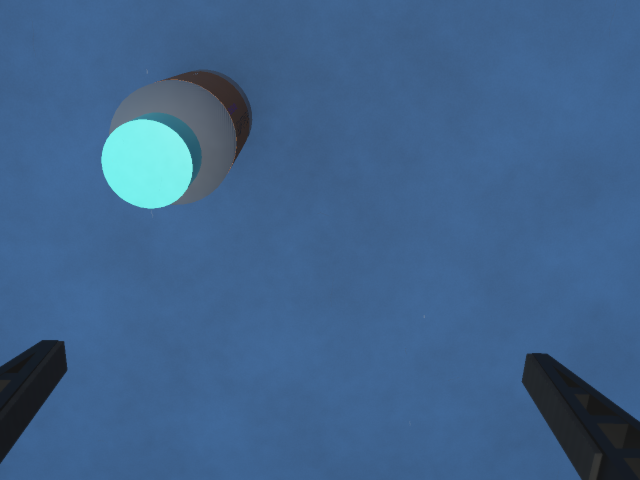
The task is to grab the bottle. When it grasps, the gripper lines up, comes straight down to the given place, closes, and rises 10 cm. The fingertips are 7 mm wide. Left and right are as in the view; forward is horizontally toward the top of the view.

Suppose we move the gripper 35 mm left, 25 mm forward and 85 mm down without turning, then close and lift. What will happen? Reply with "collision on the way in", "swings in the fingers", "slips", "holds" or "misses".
holds
